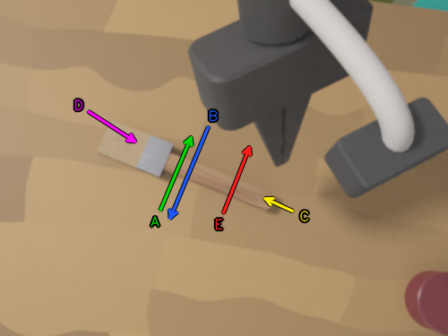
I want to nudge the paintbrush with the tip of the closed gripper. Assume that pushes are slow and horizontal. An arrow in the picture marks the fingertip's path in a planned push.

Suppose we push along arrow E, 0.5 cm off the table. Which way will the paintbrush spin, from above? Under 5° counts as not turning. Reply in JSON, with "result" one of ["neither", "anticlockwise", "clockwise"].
{"result": "anticlockwise"}
